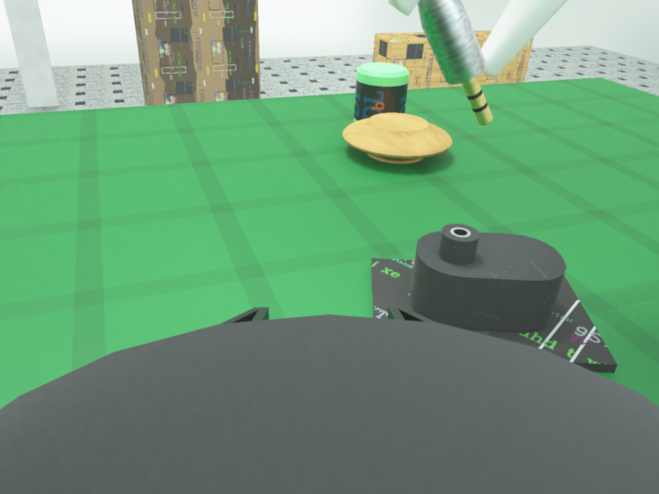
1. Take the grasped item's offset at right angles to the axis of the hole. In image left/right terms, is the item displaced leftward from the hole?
No
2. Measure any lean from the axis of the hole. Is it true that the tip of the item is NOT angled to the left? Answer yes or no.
yes
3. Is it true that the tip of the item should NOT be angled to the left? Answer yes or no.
no
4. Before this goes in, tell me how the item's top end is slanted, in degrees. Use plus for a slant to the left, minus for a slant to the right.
+27°
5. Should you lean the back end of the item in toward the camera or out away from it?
away
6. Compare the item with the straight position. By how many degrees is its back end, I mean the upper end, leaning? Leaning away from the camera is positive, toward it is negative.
-18°
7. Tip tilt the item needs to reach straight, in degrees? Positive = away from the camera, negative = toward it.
-18°
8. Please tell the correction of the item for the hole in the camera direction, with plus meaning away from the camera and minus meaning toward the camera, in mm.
+7.4 mm
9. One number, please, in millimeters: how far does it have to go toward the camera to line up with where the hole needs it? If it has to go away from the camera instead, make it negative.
-7.4 mm
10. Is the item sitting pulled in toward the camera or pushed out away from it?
Pulled in toward the camera, 7.4 mm.
